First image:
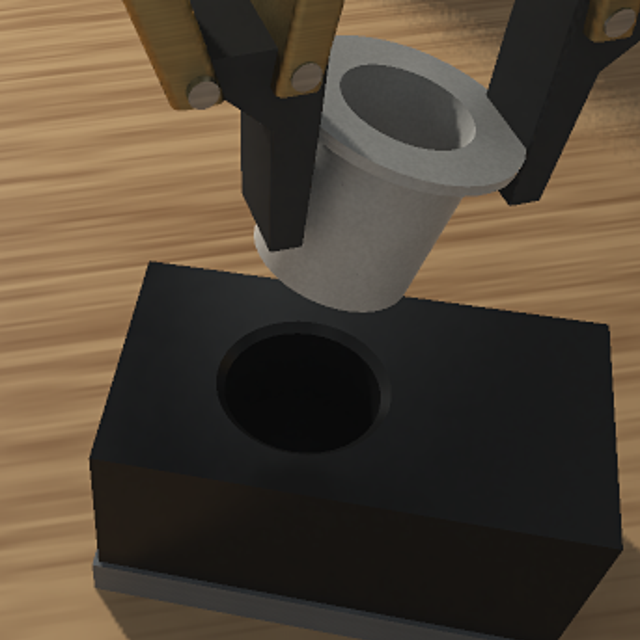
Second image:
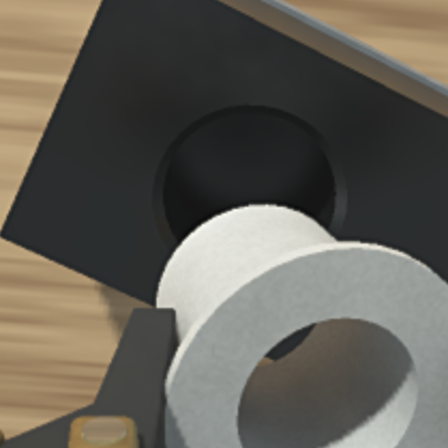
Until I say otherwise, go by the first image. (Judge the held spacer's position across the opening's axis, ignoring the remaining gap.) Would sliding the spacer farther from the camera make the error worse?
No
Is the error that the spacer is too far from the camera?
No
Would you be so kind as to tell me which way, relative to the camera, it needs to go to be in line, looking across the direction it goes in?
Away from the camera
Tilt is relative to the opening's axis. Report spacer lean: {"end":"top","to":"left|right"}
{"end":"top","to":"right"}
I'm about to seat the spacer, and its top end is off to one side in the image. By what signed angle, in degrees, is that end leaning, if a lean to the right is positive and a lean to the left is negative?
14°
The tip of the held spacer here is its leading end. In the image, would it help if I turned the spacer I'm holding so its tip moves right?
Yes
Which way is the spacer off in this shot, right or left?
It's off to the right.
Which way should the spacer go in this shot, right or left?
It should go left.
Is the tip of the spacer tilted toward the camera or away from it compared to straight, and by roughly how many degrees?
Toward the camera, 7°
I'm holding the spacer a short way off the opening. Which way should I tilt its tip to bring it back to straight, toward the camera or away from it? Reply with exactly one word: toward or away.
away
